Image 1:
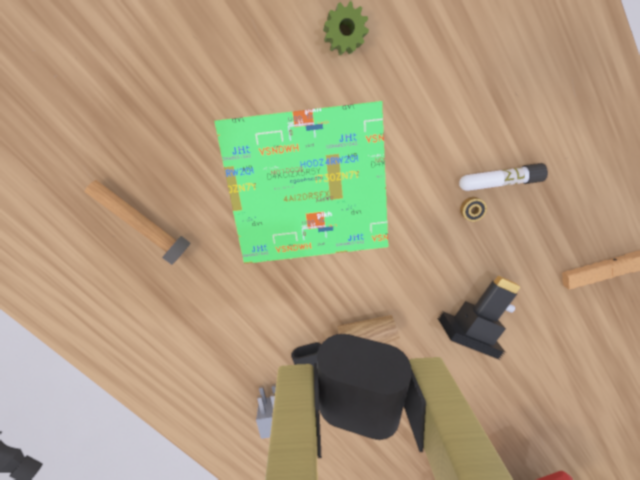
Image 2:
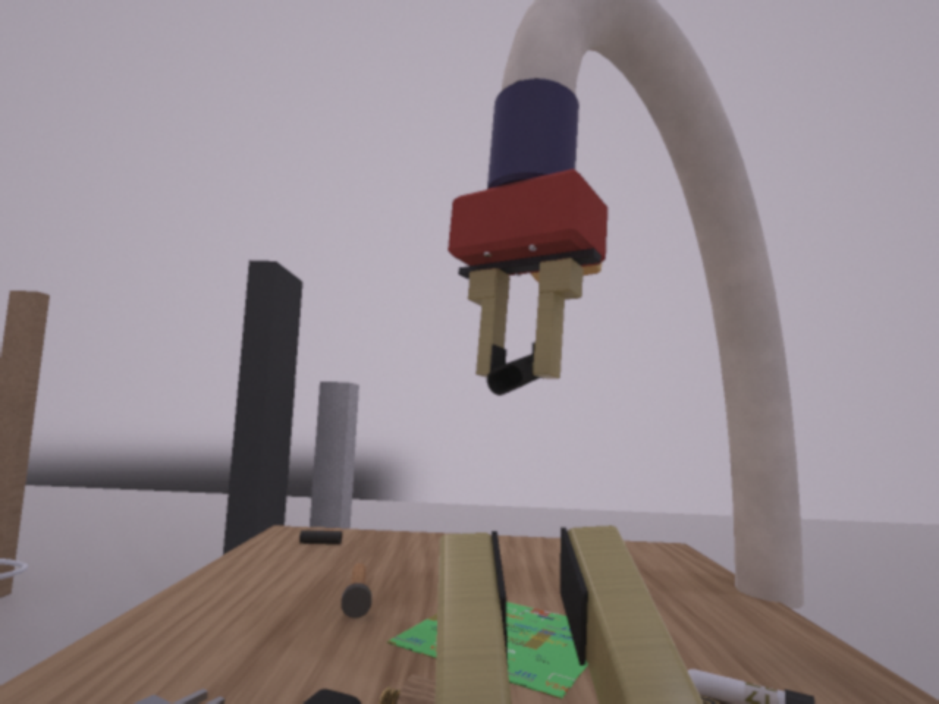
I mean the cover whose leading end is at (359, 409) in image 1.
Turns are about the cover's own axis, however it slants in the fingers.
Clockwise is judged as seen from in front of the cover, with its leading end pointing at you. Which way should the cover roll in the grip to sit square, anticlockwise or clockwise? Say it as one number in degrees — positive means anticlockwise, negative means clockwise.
-21.0
